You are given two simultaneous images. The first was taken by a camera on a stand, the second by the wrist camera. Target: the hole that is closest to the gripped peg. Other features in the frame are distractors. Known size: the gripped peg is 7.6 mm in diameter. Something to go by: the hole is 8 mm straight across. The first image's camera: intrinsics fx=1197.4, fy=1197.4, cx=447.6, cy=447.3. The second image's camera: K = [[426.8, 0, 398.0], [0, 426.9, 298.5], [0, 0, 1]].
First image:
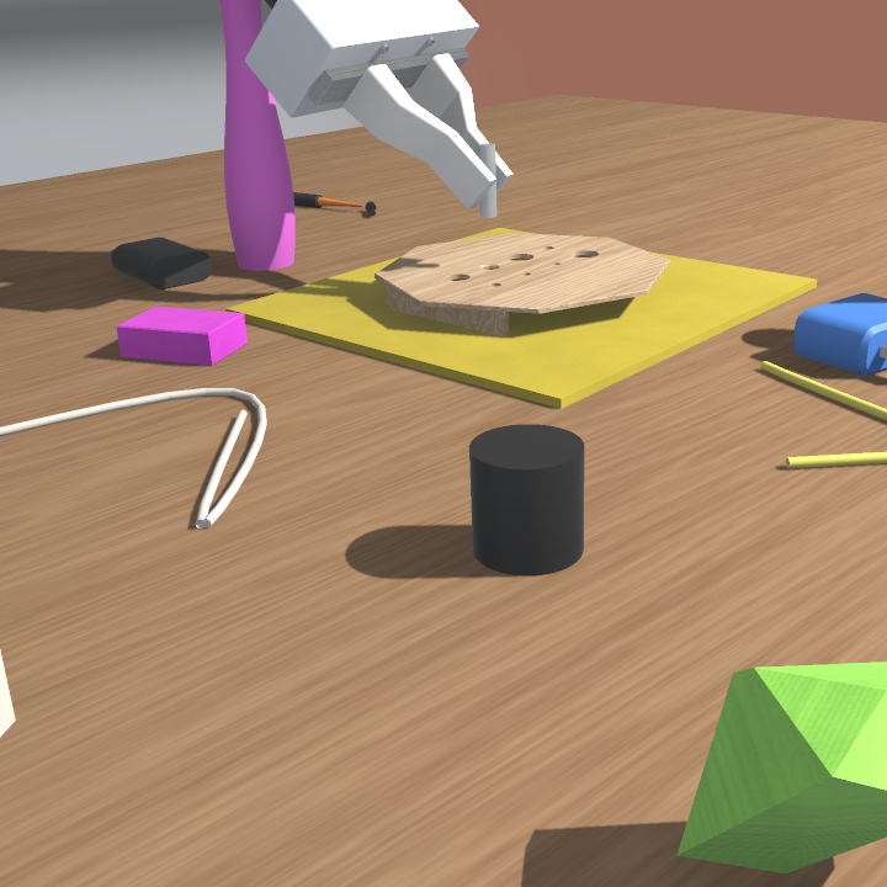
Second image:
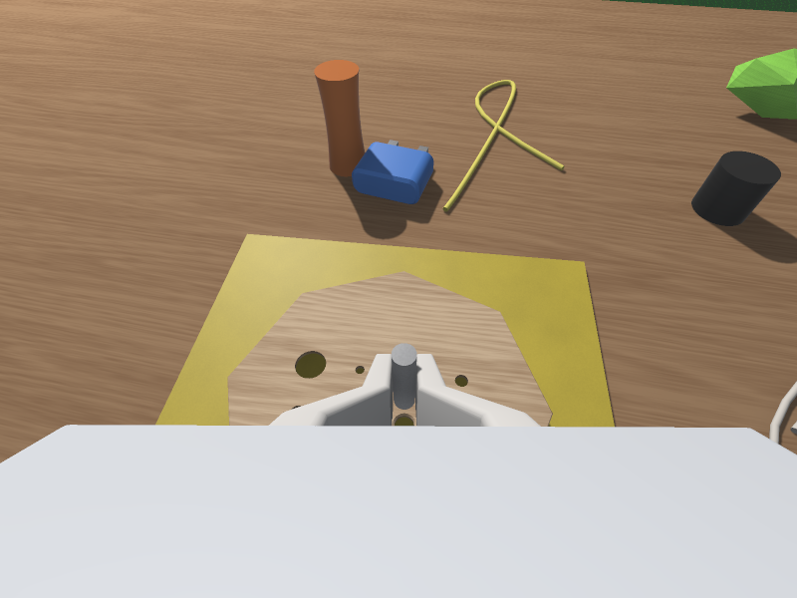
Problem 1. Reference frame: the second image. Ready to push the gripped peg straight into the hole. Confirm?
Yes. It's lined up and straight, so slide it straight in.

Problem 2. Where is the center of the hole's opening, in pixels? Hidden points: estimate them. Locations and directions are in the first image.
(489, 267)

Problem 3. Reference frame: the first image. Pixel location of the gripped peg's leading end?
(488, 216)

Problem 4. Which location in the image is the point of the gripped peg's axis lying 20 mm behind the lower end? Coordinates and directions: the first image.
(487, 171)

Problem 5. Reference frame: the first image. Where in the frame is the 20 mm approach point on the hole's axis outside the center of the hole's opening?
(488, 224)

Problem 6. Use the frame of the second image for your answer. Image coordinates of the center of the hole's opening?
(404, 424)

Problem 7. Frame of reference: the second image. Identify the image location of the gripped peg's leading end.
(404, 399)

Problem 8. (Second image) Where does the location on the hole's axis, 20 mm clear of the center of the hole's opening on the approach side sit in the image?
(404, 404)

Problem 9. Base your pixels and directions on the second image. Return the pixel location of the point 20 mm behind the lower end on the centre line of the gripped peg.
(404, 373)

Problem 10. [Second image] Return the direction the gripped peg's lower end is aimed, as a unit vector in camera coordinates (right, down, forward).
[0.01, 0.60, 0.80]

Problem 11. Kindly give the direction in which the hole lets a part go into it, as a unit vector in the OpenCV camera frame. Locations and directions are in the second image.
[0.01, 0.60, 0.80]

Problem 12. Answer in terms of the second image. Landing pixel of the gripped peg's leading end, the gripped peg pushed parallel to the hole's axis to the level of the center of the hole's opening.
(404, 424)

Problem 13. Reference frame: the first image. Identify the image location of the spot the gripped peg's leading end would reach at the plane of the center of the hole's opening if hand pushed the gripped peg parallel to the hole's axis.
(489, 267)
